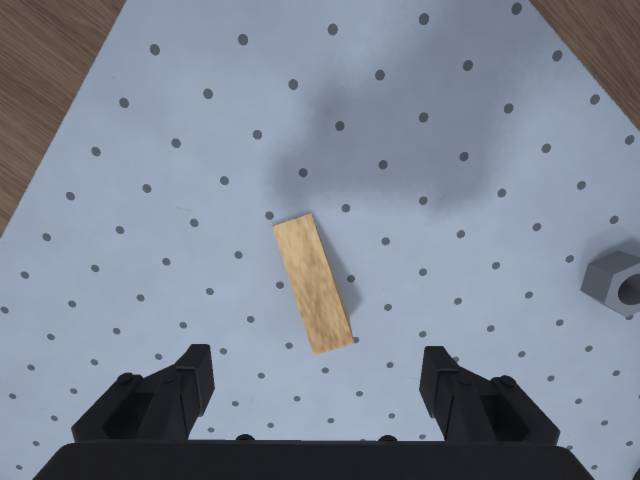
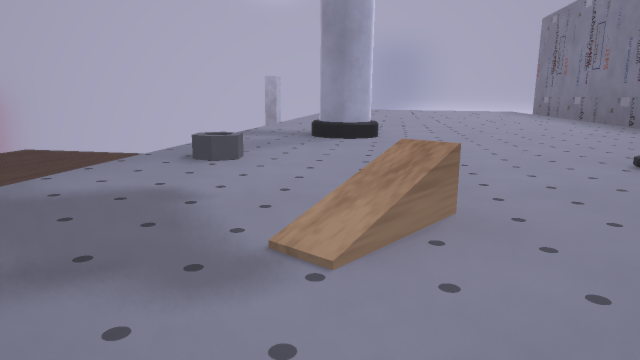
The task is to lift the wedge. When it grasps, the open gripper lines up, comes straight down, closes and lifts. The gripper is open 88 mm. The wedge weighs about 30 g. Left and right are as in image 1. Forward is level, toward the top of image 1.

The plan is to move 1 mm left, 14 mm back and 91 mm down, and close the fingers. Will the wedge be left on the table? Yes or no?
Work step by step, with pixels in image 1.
Open fingertips: [257, 295] and [376, 296]
Their height above the table: 12 mm
Way in: clear.
The fingers overlap it by 15 mm from their tips.
Width at the pads: 37 mm
Once gripped, the pads press on it head-on.
Weight: about 30 g
Center of mass: [318, 295], 1 mm horizontally from the middle of where it's gripped
The pads can hold that.
Answer: No

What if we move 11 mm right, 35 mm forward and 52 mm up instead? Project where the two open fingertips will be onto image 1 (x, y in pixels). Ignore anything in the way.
[164, 400] and [569, 403]

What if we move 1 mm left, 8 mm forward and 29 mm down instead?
[228, 314] and [401, 315]

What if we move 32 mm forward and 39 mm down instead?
[232, 262] and [402, 264]

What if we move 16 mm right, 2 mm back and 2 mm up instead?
[249, 374] and [459, 376]
